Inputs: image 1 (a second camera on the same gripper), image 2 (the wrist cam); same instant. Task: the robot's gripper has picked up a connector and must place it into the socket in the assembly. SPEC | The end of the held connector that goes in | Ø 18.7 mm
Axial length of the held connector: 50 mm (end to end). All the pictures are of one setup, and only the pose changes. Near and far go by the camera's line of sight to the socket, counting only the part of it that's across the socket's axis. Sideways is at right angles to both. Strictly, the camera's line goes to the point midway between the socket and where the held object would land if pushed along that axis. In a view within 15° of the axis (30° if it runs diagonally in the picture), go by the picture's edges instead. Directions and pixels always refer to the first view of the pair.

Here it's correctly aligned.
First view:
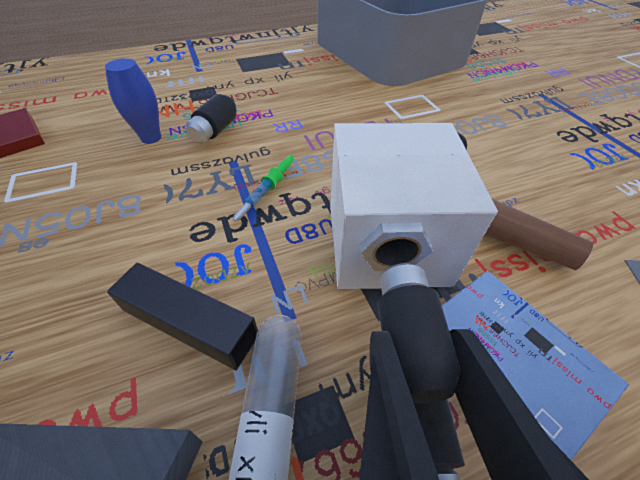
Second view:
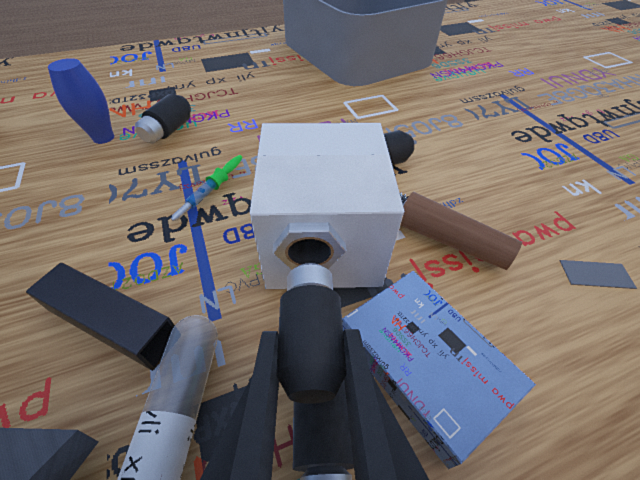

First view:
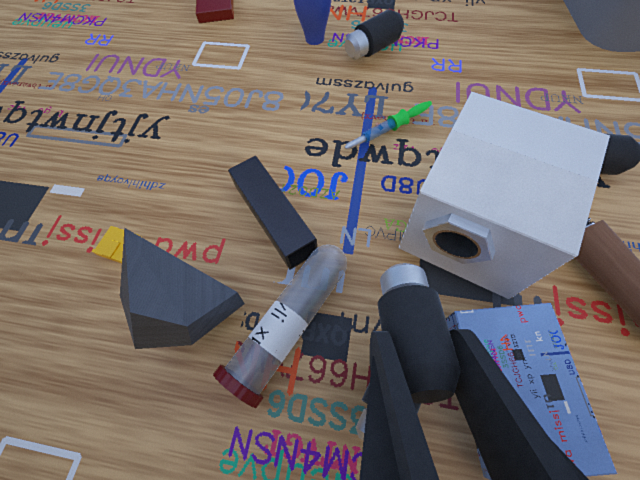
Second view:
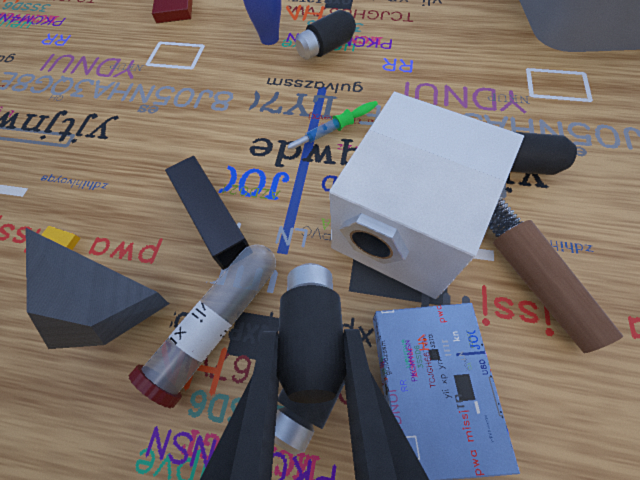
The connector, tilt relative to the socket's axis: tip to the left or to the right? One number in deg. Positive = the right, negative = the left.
-32

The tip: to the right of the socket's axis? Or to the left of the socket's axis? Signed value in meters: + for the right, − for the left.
-0.016

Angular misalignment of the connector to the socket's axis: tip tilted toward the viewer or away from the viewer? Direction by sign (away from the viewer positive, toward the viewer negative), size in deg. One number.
14

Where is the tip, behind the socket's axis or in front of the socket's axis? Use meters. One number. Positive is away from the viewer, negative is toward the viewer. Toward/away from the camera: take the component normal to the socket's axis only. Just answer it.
-0.006
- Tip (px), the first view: (401, 272)
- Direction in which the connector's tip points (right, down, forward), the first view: [-0.03, -0.77, 0.64]
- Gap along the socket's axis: 0.026 m

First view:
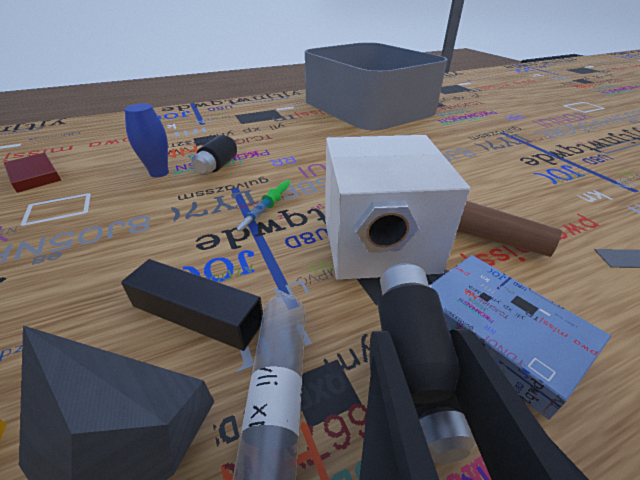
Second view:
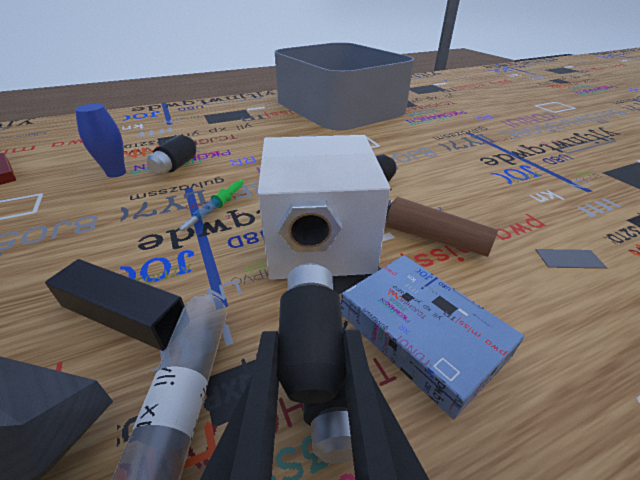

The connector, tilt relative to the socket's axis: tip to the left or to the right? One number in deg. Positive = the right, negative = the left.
7

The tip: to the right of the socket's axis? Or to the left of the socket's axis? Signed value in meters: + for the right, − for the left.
-0.001

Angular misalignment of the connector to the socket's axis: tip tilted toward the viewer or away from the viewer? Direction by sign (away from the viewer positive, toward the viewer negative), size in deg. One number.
-9

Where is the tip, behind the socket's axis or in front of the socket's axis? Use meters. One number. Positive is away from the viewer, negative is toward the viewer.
-0.002
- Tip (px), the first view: (401, 272)
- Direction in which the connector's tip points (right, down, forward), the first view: [-0.03, -0.77, 0.64]
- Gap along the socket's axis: 0.031 m
